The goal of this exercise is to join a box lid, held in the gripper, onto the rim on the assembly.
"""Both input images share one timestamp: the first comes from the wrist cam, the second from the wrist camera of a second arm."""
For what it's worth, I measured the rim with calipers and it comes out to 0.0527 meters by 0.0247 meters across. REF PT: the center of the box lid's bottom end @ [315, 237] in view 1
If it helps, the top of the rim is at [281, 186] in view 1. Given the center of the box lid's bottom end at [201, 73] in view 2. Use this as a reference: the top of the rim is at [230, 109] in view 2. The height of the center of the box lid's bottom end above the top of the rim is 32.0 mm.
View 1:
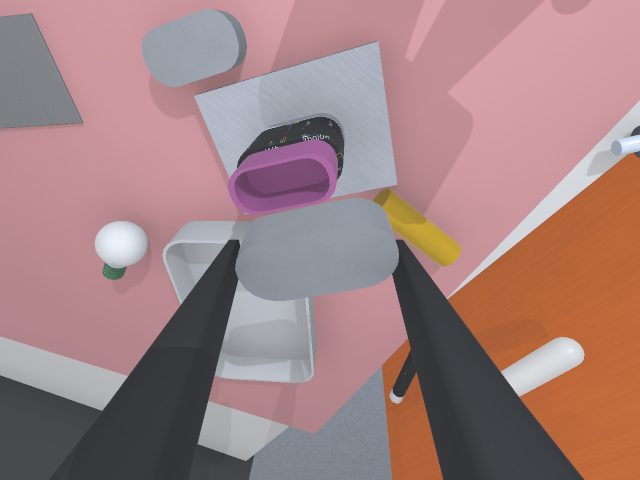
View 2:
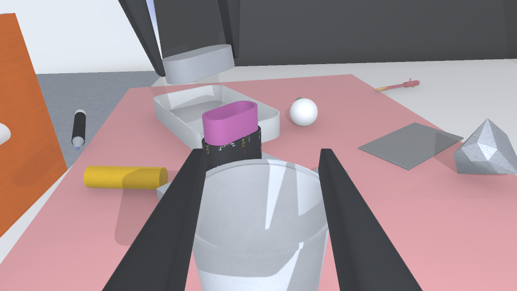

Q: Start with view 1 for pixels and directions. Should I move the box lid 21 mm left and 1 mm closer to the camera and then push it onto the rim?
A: No. Swing the box lid's tail end 6 degrees left and 3 degrees closer to the camera, pivoting on its leading end. Then make that move, and slide it straight on.

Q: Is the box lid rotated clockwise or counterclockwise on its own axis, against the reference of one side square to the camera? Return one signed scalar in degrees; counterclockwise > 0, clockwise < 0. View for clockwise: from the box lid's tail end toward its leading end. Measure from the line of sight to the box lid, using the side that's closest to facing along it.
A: 14

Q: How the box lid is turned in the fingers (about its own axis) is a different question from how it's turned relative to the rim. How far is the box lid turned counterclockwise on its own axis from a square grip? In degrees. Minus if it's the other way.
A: 14
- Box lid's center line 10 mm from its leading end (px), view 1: [315, 254]
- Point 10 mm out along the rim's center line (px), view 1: [276, 195]
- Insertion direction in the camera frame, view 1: [0.09, -0.55, 0.83]
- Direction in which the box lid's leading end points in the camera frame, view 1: [0.00, -0.62, 0.78]
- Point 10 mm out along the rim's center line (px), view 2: [229, 98]
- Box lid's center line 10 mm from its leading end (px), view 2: [199, 60]
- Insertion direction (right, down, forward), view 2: [0.02, 0.89, 0.45]
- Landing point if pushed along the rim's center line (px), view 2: [205, 112]
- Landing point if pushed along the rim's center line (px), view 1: [322, 200]

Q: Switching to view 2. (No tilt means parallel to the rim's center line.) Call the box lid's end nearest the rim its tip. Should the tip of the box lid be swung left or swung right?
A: It should be swung left.

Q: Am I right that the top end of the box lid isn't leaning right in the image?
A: Yes
